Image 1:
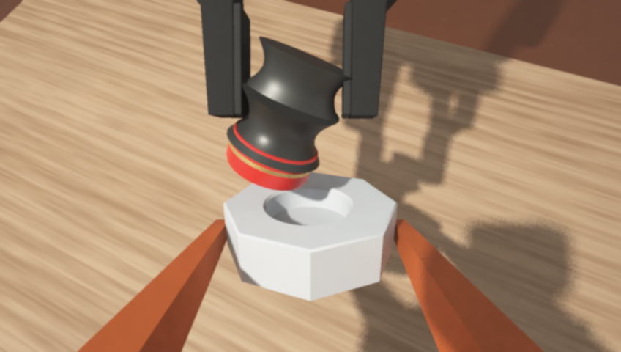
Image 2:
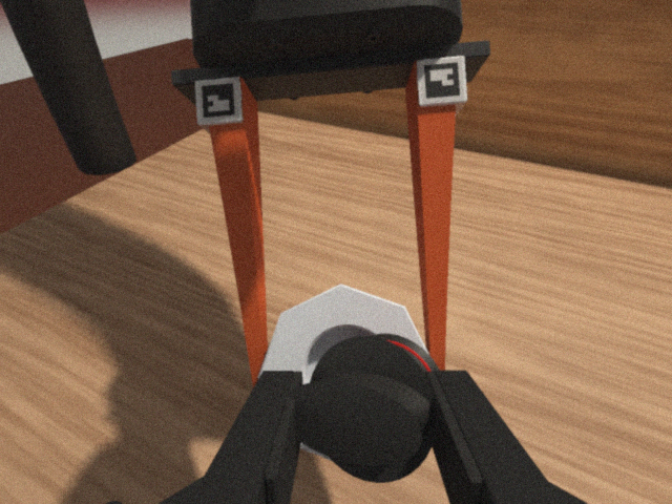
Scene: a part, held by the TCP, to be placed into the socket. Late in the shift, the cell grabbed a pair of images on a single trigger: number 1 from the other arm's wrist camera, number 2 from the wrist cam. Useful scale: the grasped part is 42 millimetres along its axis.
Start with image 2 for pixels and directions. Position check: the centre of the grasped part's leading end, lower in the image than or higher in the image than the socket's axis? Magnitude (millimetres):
Lower, 1.8 mm
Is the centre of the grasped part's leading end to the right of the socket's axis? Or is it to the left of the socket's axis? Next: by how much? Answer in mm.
Right, 15.4 mm
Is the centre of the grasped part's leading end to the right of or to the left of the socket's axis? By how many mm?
Right, 15.4 mm
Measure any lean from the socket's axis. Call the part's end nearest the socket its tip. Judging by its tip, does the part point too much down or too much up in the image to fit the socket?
down
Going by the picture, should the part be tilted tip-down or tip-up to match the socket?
tip-up
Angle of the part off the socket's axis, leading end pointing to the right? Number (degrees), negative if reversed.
22
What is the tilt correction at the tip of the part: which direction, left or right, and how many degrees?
Left, 22°
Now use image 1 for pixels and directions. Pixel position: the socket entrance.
x=308, y=203
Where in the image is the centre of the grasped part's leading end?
x=266, y=167
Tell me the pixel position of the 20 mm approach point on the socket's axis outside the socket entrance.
x=308, y=152
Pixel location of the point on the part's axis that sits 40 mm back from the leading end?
x=306, y=62
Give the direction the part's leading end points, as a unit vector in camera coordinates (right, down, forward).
[-0.37, 0.82, 0.43]
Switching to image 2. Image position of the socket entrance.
x=348, y=371
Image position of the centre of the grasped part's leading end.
x=395, y=387
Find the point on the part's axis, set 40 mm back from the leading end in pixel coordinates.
x=347, y=419
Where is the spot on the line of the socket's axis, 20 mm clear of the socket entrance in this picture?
x=347, y=386
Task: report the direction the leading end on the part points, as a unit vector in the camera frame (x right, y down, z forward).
[0.43, 0.18, 0.88]
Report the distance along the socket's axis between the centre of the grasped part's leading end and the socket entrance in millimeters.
13.4 mm
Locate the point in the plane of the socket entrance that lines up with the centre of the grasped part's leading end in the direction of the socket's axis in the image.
x=390, y=377
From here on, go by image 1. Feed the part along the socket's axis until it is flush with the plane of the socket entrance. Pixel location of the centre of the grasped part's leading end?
x=268, y=200
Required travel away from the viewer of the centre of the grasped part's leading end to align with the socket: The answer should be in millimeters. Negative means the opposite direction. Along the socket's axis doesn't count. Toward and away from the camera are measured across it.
-3.6
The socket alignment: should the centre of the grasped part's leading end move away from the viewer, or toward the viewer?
Toward
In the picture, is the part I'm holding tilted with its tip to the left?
Yes
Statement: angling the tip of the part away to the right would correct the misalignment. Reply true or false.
true
